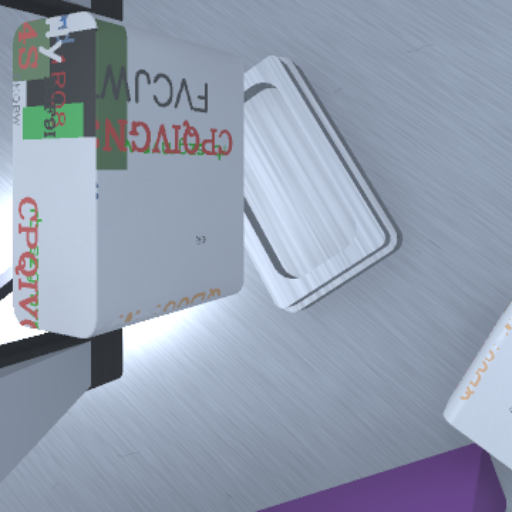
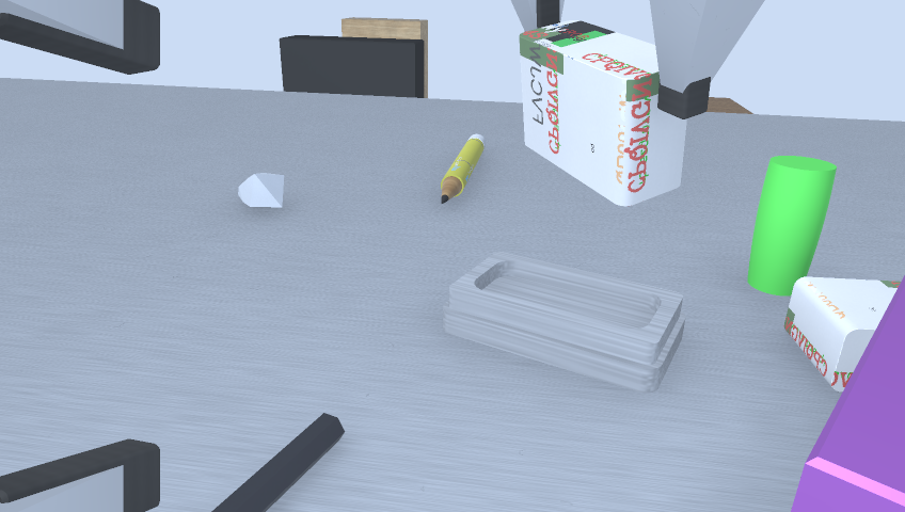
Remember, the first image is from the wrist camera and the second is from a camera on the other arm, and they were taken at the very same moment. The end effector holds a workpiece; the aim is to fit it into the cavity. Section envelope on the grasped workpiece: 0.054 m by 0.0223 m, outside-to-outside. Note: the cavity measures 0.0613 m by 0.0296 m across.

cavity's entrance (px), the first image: [276, 177]
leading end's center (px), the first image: [206, 173]
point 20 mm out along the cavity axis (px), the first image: [246, 169]
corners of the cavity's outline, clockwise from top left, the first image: [197, 125], [269, 73], [365, 235], [285, 287]
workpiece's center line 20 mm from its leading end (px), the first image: [132, 174]
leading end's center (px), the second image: [596, 162]
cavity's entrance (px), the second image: [565, 291]
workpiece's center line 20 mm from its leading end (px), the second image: [597, 101]
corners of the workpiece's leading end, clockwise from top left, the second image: [520, 142], [575, 124], [686, 185], [622, 209]
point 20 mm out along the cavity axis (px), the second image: [570, 236]
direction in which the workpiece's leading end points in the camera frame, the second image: [0.11, 0.82, 0.57]
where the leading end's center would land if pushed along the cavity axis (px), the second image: [581, 294]
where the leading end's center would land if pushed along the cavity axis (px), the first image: [286, 192]
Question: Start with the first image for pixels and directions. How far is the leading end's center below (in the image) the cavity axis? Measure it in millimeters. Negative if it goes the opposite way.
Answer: +3.6
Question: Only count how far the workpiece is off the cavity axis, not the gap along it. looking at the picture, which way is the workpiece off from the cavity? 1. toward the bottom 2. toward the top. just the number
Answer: 1
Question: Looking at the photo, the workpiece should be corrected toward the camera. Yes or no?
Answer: No
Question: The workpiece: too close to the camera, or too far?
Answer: Too close
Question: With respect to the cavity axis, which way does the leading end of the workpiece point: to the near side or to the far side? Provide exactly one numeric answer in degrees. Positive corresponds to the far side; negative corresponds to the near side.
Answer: -10
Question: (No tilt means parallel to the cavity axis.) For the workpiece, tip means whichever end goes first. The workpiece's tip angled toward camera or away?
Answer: toward
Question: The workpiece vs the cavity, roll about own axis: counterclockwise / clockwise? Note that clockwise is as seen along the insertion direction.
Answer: clockwise
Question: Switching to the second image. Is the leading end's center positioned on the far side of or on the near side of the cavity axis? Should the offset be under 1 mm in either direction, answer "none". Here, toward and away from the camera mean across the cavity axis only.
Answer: near side
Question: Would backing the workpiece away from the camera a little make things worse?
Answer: No
